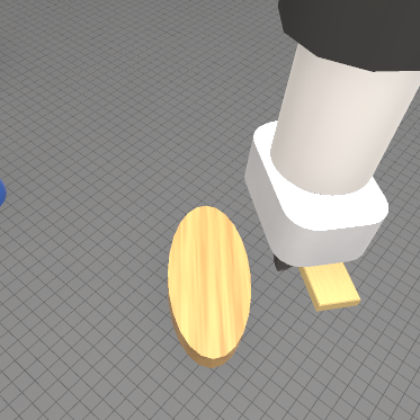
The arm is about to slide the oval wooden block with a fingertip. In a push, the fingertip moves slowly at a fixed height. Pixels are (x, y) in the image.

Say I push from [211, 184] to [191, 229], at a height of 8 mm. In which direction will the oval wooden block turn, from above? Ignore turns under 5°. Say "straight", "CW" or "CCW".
CCW

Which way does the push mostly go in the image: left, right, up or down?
down
